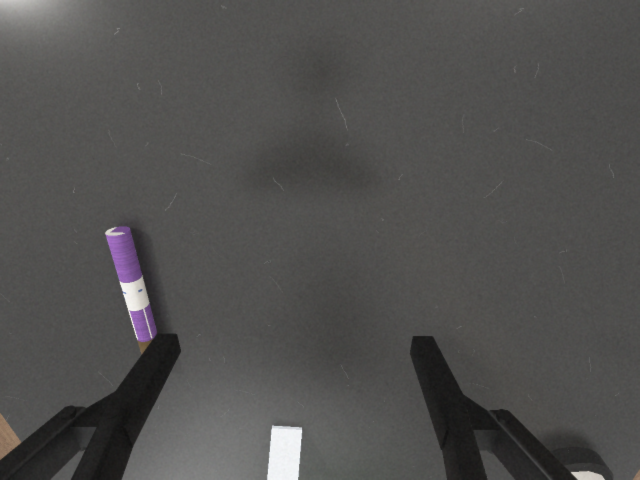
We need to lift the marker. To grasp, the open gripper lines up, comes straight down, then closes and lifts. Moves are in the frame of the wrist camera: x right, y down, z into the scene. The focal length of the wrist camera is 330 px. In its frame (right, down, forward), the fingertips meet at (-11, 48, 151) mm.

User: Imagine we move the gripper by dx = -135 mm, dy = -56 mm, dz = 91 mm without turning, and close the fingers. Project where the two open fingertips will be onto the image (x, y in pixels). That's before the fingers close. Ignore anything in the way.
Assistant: (48, 227) and (193, 228)

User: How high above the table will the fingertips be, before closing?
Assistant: 7 mm

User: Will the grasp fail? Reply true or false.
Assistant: false
